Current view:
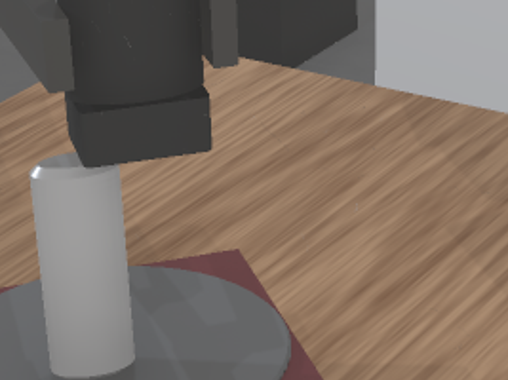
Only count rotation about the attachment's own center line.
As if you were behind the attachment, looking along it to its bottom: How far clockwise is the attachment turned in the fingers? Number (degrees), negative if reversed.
3
